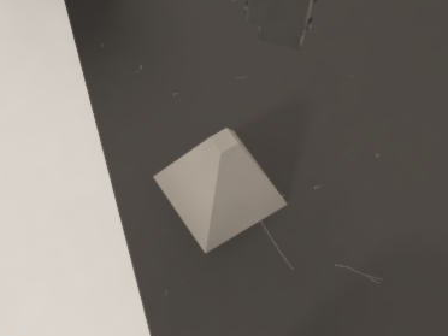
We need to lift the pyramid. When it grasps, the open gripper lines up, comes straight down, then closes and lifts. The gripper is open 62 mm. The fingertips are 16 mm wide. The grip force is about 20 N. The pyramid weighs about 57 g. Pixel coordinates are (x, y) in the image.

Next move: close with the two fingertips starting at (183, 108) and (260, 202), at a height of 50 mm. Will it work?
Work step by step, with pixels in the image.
Way in: clear.
The fingers overlap it by 8 mm from their tips.
Width at the pads: 15 mm
Once gripped, the pads press on it about 20° from head-on.
Weight: about 57 g
Center of mass: (221, 176), 2 mm horizontally from the middle of where it's gripped
The pads can hold that.
Answer: Yes.
